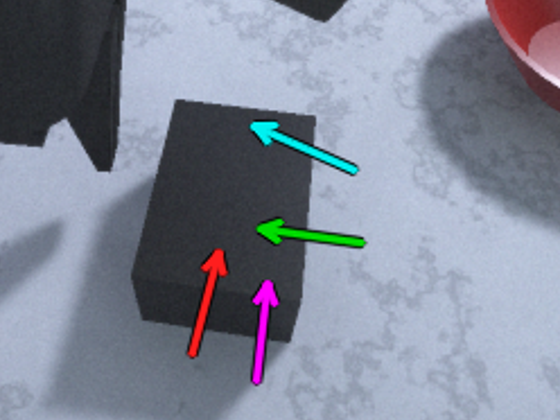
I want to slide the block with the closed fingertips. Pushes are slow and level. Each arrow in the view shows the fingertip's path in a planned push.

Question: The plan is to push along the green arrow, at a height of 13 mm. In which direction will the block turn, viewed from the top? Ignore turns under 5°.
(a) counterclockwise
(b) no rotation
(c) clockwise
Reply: b
